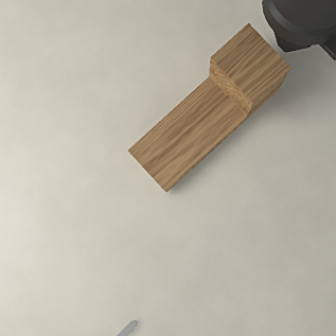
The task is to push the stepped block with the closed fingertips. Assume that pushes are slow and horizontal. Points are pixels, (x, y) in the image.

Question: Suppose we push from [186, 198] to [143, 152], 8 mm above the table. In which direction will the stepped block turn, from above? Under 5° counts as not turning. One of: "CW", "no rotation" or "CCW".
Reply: CW
